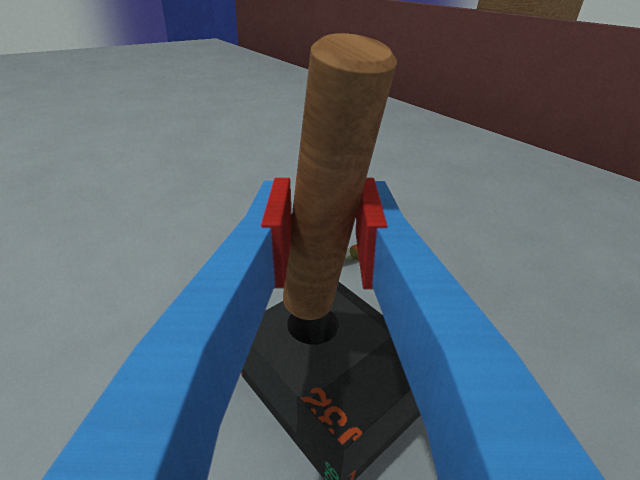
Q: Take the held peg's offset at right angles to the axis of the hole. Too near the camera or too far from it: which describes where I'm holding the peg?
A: Too near the camera.

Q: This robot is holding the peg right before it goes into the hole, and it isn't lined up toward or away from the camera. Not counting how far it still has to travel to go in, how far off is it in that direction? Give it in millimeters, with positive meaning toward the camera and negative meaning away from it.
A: +5.2 mm

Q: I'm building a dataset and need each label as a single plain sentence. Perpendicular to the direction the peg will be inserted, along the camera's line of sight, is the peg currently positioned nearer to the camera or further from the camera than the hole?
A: It is positioned nearer to the camera.

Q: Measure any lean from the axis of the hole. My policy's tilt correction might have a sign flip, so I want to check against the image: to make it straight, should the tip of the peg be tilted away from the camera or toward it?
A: The tip should be tilted toward the camera.

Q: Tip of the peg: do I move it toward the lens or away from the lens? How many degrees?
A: Toward the lens, 10°

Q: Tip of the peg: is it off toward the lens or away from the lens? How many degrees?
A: Away from the lens, 10°

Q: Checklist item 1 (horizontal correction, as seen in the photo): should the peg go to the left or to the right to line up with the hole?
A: Right

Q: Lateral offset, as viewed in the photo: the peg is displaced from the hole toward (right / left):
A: Left

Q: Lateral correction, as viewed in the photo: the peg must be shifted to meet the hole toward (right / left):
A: Right

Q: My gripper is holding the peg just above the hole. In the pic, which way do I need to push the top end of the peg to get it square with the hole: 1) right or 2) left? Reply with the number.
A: 2

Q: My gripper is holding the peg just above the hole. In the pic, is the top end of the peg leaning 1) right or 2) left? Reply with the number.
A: 1

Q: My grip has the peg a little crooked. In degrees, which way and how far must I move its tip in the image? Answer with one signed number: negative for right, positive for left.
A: -5°
